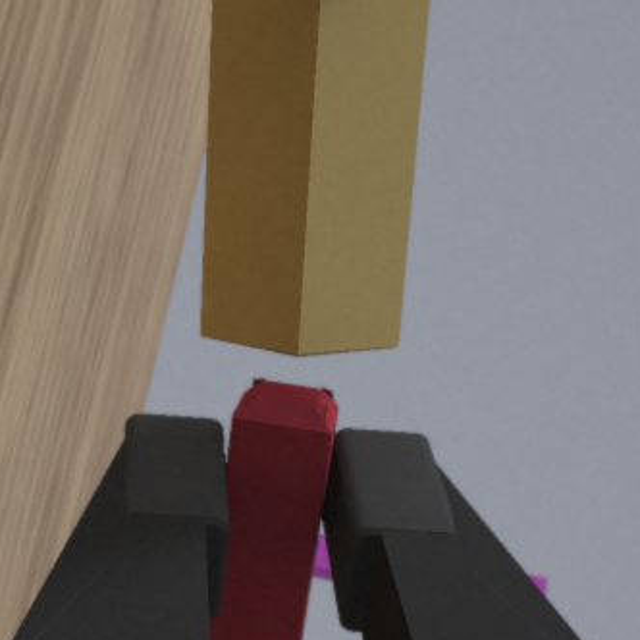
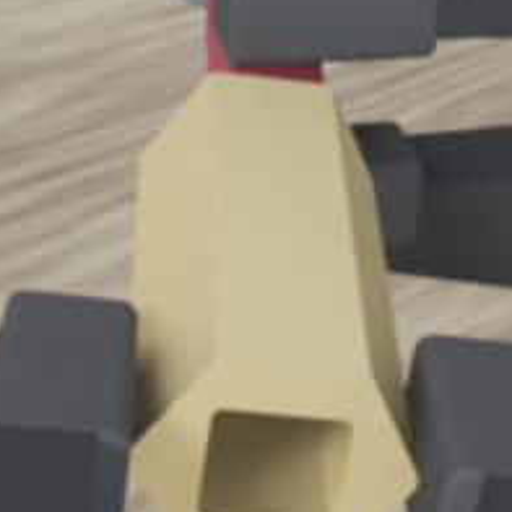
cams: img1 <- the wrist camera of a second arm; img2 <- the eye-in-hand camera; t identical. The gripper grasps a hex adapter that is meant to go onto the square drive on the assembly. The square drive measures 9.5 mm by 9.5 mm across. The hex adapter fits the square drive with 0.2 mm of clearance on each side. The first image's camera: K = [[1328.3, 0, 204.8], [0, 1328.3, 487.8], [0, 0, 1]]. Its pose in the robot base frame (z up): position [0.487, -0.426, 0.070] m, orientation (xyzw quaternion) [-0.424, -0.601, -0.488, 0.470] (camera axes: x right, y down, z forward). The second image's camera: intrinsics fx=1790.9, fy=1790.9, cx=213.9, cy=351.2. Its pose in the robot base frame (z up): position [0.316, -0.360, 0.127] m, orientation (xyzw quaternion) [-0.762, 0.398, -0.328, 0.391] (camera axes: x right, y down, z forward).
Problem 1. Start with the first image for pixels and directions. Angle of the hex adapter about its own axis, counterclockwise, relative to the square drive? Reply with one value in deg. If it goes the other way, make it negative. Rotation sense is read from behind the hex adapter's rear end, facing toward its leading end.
5
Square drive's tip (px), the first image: (289, 391)
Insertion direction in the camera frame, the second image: [-0.01, -0.52, 0.85]
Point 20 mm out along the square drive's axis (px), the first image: (320, 179)
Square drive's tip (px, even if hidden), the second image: (268, 143)
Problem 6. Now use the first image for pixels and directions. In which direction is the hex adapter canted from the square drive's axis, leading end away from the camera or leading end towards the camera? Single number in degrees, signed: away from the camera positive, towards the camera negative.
1
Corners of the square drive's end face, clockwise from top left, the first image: (254, 375), (333, 387), (327, 409), (244, 396)
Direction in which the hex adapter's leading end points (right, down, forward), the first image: [-0.04, 0.93, 0.35]
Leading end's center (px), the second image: (256, 168)
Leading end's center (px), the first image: (299, 329)
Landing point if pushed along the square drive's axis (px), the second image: (254, 140)
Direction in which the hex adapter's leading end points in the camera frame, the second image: [-0.01, -0.58, 0.81]
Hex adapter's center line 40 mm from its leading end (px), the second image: (272, 452)
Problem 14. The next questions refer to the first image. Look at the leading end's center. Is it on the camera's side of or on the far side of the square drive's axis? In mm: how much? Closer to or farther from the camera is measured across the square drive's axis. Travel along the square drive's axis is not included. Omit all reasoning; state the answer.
Far side, 1 mm
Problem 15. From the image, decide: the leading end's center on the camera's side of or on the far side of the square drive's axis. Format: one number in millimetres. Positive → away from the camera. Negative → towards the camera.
1
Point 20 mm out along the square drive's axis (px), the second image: (277, 246)
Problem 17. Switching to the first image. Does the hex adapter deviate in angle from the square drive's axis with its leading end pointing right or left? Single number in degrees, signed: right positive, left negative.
4
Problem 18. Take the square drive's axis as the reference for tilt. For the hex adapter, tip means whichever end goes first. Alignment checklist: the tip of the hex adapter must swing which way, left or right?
left
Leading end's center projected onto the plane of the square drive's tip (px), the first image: (291, 388)
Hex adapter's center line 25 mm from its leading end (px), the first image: (317, 51)
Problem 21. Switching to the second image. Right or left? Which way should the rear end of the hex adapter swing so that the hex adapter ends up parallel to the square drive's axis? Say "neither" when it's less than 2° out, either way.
neither
